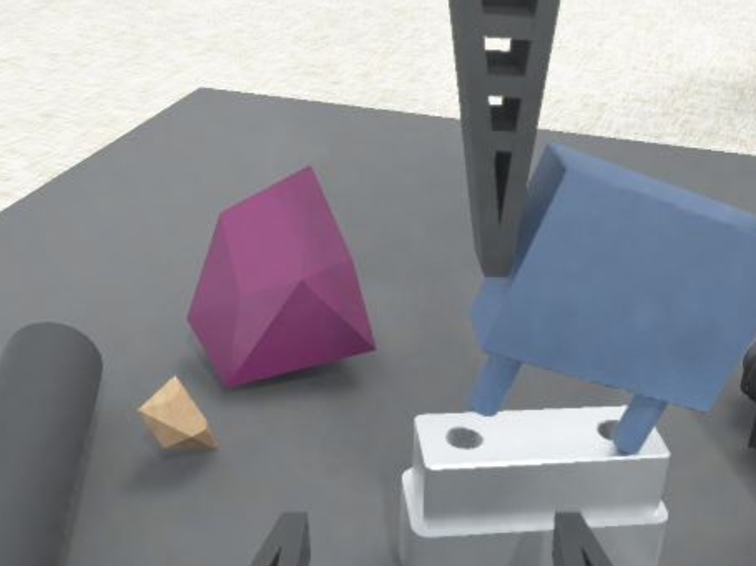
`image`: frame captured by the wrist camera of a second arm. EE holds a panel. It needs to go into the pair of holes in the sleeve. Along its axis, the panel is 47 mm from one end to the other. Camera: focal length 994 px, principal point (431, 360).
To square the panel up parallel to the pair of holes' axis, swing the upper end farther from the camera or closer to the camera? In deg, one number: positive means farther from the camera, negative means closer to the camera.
-6
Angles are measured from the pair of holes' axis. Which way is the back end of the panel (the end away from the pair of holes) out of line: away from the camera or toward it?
Away from the camera
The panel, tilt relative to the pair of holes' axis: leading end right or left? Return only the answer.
left
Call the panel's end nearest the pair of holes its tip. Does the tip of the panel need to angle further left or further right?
Further right
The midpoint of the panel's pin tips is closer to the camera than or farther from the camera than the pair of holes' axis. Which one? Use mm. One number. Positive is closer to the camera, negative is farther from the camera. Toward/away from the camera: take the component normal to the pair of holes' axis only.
6
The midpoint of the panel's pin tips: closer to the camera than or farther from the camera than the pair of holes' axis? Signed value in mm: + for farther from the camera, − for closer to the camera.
-6
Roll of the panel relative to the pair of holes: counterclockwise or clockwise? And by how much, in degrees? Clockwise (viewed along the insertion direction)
0°
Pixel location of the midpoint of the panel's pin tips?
(554, 427)
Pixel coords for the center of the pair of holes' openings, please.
(541, 434)
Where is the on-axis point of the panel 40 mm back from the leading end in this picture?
(658, 236)
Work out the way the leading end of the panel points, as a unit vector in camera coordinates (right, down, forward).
[-0.37, 0.81, 0.45]
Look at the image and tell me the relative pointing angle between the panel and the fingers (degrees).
17°
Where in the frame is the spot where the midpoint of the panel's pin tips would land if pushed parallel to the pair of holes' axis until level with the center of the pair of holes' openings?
(550, 452)
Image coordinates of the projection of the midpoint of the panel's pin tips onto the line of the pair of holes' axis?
(544, 408)
